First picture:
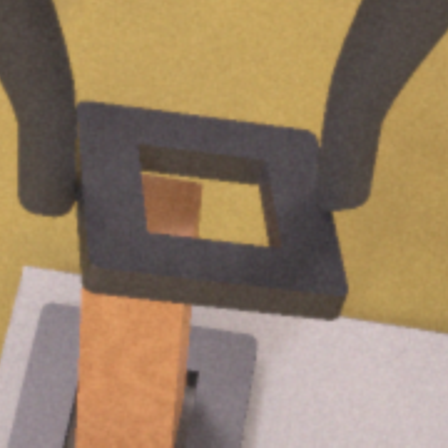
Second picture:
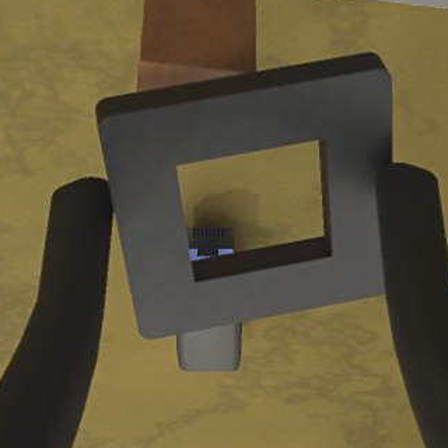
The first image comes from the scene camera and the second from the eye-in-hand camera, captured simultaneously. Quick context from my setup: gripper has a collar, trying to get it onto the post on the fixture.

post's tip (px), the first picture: (143, 216)
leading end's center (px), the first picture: (200, 221)
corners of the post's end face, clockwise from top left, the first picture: (102, 167), (203, 183), (186, 266), (82, 249)
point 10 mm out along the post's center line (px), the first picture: (146, 173)
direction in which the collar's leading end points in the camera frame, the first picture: [-0.25, 0.83, 0.49]
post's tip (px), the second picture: (191, 109)
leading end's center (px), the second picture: (251, 192)
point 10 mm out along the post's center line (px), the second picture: (189, 165)
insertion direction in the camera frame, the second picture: [0.00, -0.78, 0.63]
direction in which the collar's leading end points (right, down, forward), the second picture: [-0.18, -0.59, 0.79]
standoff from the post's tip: 8 mm
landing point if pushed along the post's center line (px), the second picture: (250, 145)
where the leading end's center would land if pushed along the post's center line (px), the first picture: (197, 257)
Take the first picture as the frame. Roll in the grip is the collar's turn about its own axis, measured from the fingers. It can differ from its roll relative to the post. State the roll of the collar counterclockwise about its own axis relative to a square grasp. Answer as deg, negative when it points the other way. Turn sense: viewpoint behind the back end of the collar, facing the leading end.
1
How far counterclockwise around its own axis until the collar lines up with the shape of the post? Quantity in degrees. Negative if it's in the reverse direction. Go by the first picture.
-13
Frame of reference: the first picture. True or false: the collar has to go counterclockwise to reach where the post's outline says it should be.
False.
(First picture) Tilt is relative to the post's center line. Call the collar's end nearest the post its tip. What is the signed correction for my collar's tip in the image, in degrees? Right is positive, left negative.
10°
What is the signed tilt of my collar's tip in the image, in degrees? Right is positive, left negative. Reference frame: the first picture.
-10°
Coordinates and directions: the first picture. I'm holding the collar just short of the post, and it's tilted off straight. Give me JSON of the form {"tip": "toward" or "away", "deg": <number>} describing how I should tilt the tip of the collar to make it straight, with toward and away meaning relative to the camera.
{"tip": "away", "deg": 15}
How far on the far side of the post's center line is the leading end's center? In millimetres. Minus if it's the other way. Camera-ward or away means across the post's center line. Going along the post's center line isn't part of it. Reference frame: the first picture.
-6
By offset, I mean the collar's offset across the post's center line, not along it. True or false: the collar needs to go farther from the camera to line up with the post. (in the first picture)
True
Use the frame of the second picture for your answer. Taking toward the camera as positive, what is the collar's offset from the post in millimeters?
-7 mm
